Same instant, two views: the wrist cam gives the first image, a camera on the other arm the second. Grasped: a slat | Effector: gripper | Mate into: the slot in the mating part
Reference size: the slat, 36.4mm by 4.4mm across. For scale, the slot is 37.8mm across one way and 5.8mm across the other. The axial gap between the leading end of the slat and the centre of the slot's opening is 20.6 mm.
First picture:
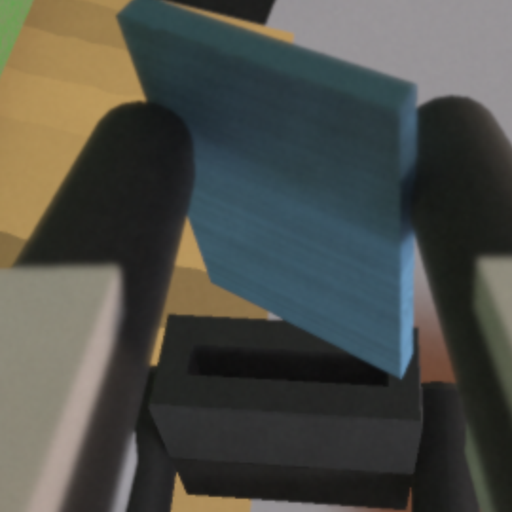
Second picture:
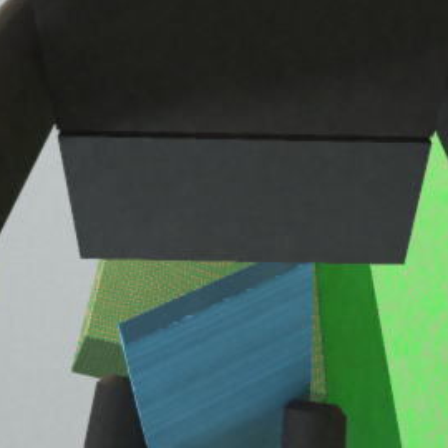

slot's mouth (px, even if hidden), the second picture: [243, 213]

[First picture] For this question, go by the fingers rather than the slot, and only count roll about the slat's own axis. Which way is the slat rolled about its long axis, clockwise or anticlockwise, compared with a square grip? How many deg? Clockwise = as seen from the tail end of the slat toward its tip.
clockwise, 30°
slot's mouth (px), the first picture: [287, 364]
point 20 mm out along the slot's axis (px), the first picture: [282, 314]
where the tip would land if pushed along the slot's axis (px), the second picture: [217, 216]
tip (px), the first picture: [306, 317]
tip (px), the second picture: [218, 290]

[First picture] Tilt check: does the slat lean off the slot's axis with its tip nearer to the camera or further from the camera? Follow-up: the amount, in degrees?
0°

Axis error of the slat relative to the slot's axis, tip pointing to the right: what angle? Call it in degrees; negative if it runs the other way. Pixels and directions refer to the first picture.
+3

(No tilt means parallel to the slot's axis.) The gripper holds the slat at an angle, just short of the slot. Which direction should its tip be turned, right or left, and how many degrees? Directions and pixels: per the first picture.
Left, 3 degrees

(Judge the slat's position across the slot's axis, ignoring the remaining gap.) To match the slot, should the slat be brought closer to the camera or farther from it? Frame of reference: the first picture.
Farther

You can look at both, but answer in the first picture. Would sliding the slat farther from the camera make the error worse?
No
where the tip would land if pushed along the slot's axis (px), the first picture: [310, 369]
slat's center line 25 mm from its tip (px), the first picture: [291, 237]
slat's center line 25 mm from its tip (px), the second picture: [226, 366]

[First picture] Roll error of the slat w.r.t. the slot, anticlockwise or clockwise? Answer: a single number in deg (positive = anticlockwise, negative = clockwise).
-25

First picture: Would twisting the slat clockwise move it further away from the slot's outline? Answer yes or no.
Yes

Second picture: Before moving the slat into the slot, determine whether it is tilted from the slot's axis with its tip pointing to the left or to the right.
left

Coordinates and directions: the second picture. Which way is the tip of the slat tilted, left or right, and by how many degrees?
Left, 3 degrees
